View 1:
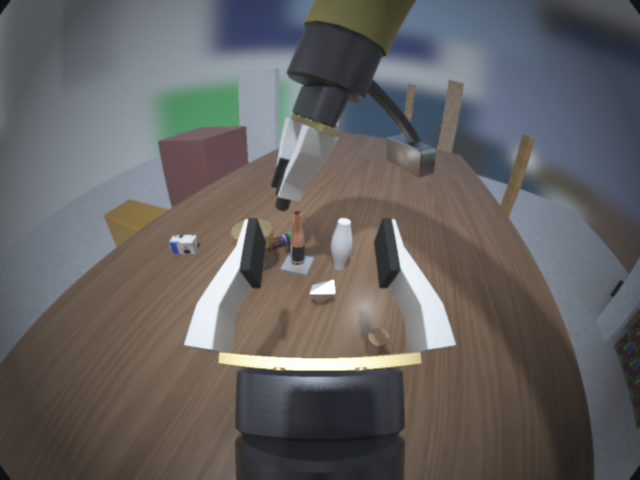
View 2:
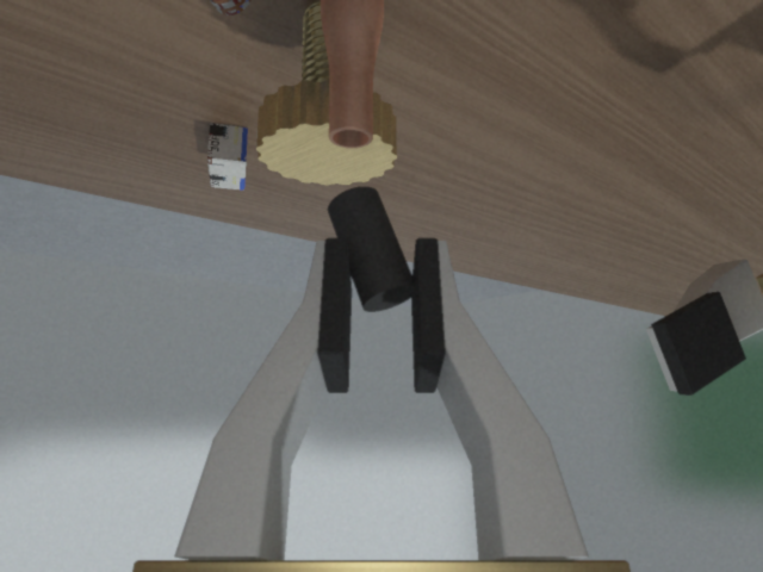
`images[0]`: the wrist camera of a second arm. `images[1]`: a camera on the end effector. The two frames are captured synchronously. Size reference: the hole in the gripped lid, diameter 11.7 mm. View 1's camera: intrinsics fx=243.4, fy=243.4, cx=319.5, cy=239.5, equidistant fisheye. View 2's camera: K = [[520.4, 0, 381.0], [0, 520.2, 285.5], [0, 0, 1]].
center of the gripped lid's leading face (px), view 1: (281, 206)
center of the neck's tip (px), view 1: (297, 212)
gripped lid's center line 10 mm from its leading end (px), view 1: (283, 199)
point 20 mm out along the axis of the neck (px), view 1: (297, 195)
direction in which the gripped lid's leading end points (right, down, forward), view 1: [-0.31, 0.60, 0.74]
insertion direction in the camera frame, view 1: [-0.05, 0.82, 0.57]
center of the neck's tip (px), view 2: (350, 138)
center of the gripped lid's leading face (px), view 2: (353, 202)
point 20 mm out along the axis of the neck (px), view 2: (349, 216)
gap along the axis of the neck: 10.2 mm
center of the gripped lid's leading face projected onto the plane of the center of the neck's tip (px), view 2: (353, 167)
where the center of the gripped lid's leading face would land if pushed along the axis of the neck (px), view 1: (282, 214)

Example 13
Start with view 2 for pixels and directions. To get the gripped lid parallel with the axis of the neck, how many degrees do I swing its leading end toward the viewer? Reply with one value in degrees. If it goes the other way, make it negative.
11

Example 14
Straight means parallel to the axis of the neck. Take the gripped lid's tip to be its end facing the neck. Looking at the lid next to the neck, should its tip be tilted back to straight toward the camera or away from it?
Its tip should be tilted back toward the camera.

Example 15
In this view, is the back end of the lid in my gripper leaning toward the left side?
No

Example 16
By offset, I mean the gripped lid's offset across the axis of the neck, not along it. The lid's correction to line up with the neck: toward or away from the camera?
Toward

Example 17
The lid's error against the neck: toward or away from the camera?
Away

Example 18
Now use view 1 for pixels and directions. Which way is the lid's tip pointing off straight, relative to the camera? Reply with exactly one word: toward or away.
away

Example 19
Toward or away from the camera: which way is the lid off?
Toward the camera

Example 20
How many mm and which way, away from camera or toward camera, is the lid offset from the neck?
3.8 mm toward the camera.
